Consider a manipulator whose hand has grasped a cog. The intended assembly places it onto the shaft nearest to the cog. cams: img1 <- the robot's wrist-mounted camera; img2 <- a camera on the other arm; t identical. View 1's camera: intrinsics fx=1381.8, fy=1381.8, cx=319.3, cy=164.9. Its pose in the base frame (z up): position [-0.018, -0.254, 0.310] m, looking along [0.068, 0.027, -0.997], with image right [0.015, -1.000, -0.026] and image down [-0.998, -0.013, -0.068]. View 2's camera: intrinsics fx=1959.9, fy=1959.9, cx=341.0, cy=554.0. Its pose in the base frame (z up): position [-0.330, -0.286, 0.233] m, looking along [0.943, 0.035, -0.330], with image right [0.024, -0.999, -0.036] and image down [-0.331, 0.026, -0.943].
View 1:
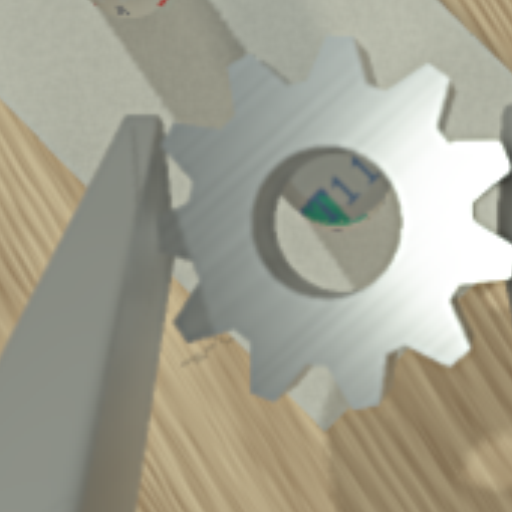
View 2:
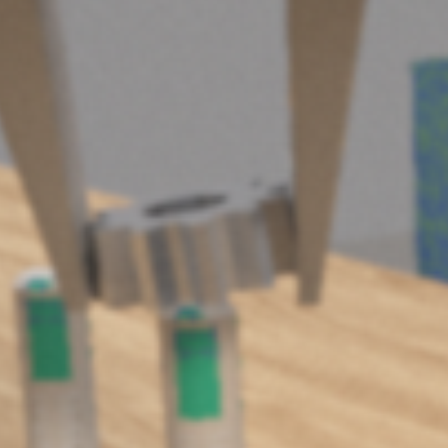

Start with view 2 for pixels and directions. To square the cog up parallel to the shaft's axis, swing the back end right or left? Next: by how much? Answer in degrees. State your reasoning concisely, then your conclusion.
Bottom at (199, 282)
10 mm back along its center line: (187, 222)
If it were straight, that would be at (195, 221)
The difference has a component of 7.6 px left
At about 6.22 px/mm, that's 7.6 / 6.22 = 1.2 mm
Its back end leans asin(1.2 / 10) = 7° that way, so its bottom points right
Answer: Right, 7°

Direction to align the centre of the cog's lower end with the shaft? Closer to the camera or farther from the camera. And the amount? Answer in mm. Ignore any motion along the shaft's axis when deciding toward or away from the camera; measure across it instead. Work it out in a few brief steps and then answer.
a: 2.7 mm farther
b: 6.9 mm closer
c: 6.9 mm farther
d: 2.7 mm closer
Bottom at (199, 282), shaft at (196, 301)
Gap along the axis ≈ 4.5 mm
Pushed straight on, it lands at (200, 309)
Its miss has a component of 8.7 px closer to the camera
Scale that way ≈ 1.26 px/mm
Offset = 8.7 / 1.26 = 6.9 mm
Answer: c
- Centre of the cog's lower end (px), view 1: (344, 221)
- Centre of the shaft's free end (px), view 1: (333, 157)
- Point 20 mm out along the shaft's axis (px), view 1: (329, 141)
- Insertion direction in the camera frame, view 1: [0.03, 0.07, 1.00]
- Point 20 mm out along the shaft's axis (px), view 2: (189, 180)
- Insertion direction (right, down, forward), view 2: [0.04, 0.94, 0.33]
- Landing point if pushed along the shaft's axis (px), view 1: (344, 223)

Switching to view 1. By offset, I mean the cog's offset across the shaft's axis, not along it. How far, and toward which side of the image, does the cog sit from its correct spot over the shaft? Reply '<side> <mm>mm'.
right 1.2mm

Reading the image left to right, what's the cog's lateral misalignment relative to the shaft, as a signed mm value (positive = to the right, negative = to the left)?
+1.2 mm
